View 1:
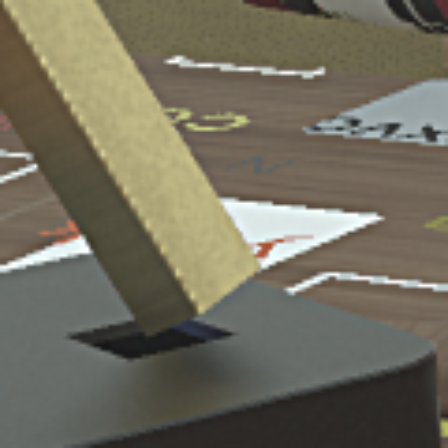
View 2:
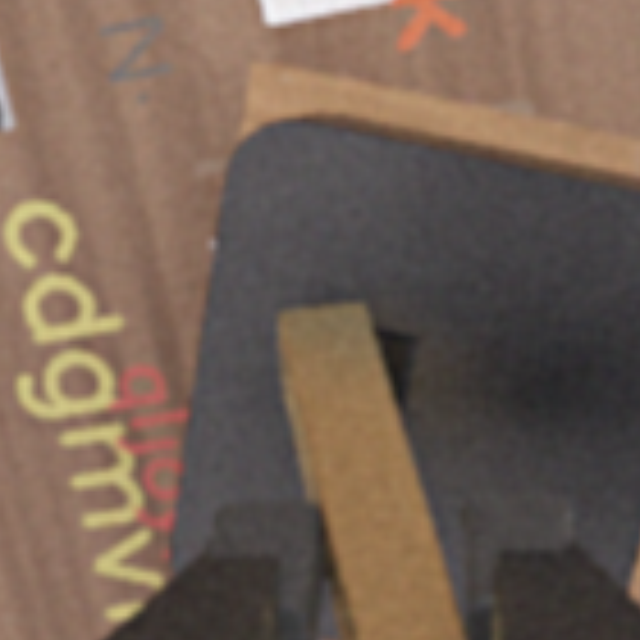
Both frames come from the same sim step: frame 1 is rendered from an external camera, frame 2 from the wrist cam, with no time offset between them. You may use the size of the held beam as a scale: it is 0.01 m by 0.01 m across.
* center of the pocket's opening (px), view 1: [150, 335]
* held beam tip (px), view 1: [204, 301]
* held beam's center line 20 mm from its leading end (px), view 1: [96, 131]
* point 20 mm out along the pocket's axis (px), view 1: [136, 139]
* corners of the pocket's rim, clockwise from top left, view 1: [78, 336], [166, 315], [222, 335], [133, 355]
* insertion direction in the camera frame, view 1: [0.05, 0.97, 0.24]
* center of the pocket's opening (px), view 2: [357, 377]
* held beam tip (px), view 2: [323, 344]
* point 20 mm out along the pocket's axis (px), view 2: [331, 412]
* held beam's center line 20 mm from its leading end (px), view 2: [350, 446]
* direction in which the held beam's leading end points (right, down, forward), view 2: [-0.20, -0.66, 0.73]
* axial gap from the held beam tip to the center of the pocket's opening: 3.3 mm
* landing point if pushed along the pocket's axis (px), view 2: [327, 339]
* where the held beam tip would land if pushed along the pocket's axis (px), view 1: [206, 333]
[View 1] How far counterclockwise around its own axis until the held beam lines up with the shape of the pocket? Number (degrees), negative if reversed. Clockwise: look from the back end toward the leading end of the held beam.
-12
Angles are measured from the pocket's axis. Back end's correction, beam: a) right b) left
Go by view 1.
a
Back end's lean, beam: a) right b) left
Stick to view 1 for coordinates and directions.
b
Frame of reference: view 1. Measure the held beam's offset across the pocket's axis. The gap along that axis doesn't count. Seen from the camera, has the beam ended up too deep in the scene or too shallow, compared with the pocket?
Too shallow
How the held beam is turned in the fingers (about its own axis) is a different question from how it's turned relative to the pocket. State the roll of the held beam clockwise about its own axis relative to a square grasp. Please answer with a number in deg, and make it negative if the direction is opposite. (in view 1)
2
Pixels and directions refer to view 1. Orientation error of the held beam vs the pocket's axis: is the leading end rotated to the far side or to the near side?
near side
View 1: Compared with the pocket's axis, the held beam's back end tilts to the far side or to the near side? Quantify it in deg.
7° to the far side
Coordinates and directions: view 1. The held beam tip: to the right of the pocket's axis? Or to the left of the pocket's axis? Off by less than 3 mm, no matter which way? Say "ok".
right
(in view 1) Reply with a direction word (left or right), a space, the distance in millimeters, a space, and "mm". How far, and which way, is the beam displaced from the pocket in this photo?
right 5.5 mm
